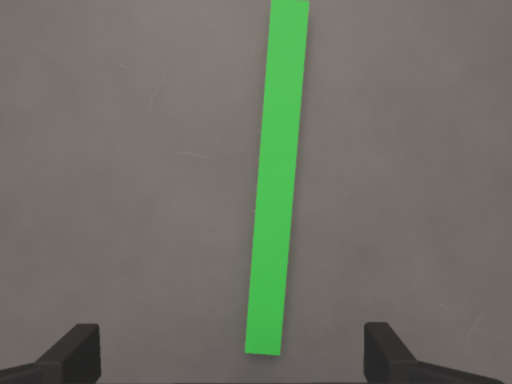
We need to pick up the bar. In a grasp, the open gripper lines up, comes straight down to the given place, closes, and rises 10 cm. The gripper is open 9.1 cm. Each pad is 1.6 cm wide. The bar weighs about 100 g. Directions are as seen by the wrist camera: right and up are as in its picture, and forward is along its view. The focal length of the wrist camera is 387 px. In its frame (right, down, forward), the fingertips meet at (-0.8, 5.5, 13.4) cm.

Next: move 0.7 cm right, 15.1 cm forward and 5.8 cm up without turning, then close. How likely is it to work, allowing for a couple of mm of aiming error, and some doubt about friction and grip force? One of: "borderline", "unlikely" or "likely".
likely

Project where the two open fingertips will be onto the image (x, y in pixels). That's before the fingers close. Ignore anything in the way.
(192, 187) and (315, 186)

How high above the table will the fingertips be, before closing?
1.0 cm

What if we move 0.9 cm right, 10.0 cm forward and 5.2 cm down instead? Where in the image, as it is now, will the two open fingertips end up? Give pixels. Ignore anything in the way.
(182, 367) and (332, 367)

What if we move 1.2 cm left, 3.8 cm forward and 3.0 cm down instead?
(108, 382) and (313, 381)

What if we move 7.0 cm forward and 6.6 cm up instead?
(153, 171) and (326, 170)

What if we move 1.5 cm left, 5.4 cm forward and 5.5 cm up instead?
(113, 192) and (301, 190)

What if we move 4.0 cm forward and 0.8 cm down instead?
(136, 330) and (338, 329)

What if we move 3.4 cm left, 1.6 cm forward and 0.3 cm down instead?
(29, 339) and (263, 338)
